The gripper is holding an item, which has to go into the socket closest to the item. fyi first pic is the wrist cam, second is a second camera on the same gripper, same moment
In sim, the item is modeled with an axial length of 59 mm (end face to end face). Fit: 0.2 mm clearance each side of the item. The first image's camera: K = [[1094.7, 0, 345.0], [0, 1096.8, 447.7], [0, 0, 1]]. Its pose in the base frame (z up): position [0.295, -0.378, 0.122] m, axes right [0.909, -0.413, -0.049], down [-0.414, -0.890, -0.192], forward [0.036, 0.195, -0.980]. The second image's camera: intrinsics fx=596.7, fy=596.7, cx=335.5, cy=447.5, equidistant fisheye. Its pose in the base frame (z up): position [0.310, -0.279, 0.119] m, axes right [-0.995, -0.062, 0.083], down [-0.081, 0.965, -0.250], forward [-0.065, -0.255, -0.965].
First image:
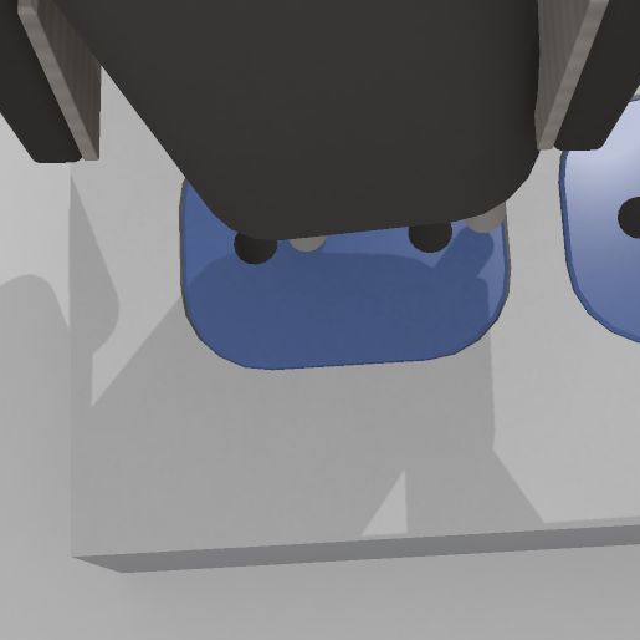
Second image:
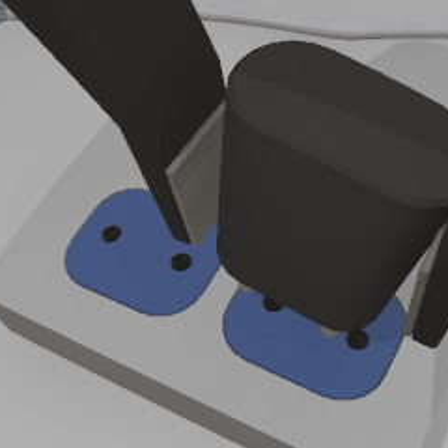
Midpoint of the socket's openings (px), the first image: [342, 237]
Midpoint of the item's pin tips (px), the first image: [395, 224]
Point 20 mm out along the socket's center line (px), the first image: [331, 153]
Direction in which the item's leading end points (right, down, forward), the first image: [0.19, 0.21, 0.96]
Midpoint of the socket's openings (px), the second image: [315, 320]
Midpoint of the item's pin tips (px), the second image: [289, 306]
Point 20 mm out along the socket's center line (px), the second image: [321, 269]
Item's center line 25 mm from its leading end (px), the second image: [309, 248]
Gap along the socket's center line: 2 mm
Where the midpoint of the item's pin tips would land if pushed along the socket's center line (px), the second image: [289, 310]
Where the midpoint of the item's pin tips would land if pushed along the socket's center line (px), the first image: [395, 231]
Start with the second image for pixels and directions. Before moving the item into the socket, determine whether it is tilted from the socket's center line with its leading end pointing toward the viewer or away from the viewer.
Away
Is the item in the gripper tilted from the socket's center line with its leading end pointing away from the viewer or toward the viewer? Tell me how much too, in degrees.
5 degrees away
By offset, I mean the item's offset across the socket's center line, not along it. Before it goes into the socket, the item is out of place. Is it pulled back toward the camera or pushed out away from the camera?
Pushed out
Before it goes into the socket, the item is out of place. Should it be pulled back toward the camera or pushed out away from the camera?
Pulled back
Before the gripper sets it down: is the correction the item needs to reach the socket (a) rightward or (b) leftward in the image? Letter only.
a
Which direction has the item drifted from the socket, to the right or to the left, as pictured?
It has drifted to the left.
